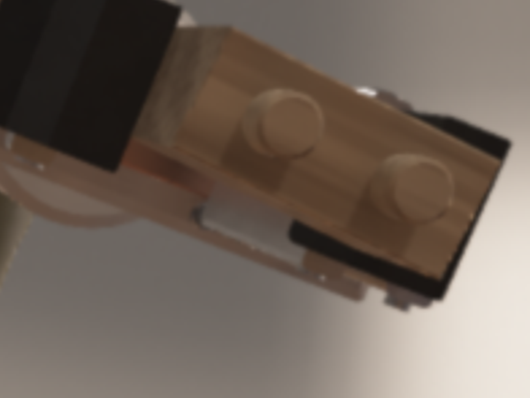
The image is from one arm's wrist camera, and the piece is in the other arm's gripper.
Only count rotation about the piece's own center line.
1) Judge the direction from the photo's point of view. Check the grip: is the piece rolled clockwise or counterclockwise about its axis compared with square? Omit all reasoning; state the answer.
Clockwise
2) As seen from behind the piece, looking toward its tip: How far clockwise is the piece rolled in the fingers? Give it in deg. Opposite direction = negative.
-4
